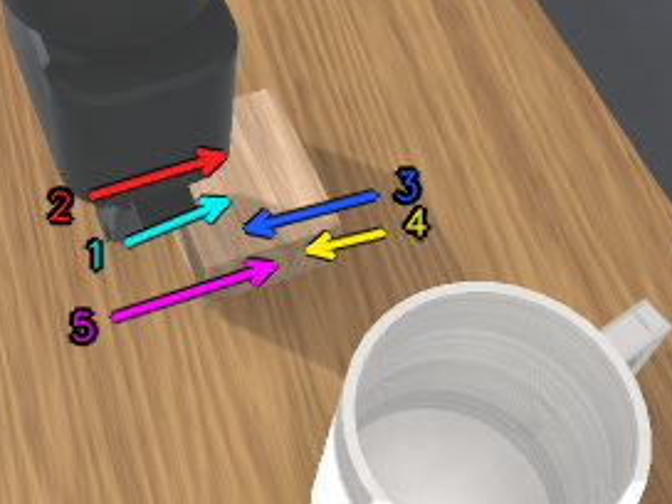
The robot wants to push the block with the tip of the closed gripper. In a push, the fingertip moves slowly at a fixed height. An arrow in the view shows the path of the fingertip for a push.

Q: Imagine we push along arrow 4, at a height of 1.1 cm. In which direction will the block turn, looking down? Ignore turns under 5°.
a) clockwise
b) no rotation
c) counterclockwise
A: a
